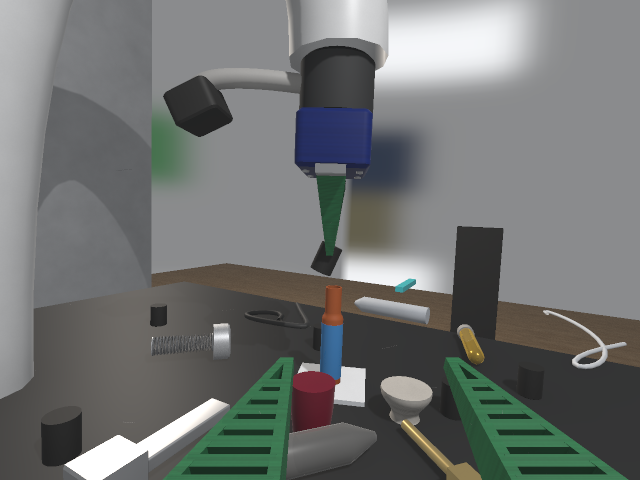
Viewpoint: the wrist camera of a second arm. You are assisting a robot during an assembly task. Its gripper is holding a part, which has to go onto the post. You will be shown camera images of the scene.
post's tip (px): (333, 287)
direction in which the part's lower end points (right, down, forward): [-0.42, 0.91, 0.05]
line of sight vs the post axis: 78.2°
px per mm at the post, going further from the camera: 0.3
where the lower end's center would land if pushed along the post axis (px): (319, 285)

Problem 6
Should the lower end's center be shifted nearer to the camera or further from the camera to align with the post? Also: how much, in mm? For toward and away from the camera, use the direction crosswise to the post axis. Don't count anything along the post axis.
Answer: Can't tell exactly from this view: probably between 12.0 mm nearer and 3.0 mm further. A closer look or another angle would help.

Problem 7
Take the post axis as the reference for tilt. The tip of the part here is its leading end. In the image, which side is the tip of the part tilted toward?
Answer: Left

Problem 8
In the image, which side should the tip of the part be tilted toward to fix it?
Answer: Right
